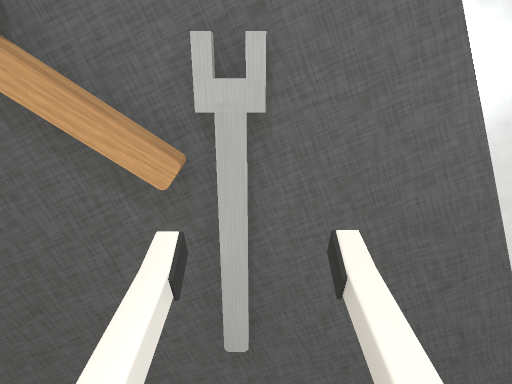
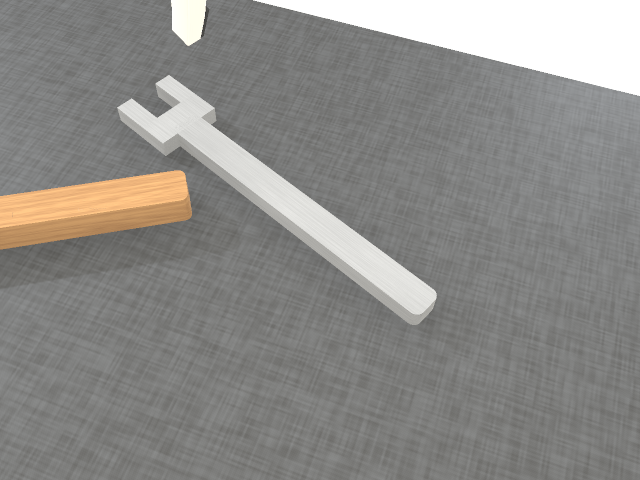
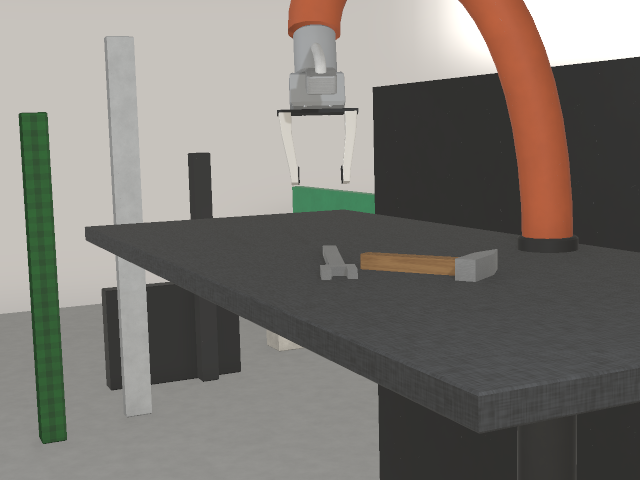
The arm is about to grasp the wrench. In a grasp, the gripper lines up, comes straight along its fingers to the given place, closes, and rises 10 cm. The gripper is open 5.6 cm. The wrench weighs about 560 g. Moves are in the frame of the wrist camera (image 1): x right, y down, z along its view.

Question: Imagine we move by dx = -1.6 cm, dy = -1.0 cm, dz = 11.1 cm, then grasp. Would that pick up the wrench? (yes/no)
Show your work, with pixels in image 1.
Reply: Open fingertips: [196, 206] and [273, 205]
Their height above the table: 0.9 cm
Way in: clear.
The fingers overlap it by 0.6 cm from their tips.
Width at the pads: 2.0 cm
Once gripped, the pads press on it head-on.
Weight: about 560 g
Center of mass: [233, 202]
The pads can hold that.
Answer: yes

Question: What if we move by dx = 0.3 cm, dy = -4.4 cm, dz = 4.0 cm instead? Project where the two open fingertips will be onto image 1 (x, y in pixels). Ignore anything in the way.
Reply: [207, 145] and [316, 144]

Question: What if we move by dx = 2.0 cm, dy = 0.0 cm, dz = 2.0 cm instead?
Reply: [239, 235] and [363, 234]
